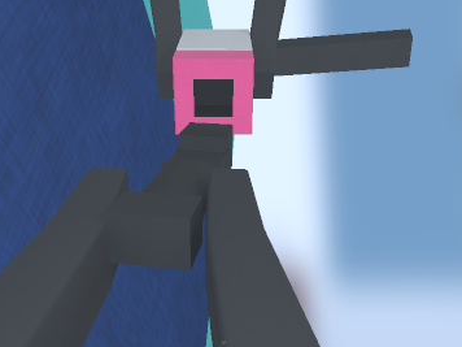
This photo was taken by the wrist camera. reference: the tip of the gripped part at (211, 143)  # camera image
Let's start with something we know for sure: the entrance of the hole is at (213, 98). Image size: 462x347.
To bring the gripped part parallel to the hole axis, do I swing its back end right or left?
Right
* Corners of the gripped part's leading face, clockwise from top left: (191, 122), (232, 125), (231, 164), (191, 161)
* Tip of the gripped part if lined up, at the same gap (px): (211, 124)
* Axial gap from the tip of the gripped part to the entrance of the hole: 21 mm
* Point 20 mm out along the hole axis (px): (211, 122)

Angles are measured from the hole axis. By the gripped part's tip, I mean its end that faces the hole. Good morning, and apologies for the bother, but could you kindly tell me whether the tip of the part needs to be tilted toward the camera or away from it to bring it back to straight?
Toward

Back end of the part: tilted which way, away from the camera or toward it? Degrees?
Toward the camera, 7°
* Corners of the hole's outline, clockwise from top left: (193, 79), (233, 79), (233, 117), (194, 116)
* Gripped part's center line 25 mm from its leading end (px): (191, 174)

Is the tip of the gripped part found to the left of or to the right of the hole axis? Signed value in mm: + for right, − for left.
1
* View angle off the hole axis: 19°
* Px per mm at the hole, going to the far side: 3.1

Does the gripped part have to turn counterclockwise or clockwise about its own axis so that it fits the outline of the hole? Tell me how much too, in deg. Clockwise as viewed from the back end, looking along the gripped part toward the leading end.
0°

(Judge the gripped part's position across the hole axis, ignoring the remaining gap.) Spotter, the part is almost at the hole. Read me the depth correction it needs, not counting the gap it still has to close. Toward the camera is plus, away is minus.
+6 mm
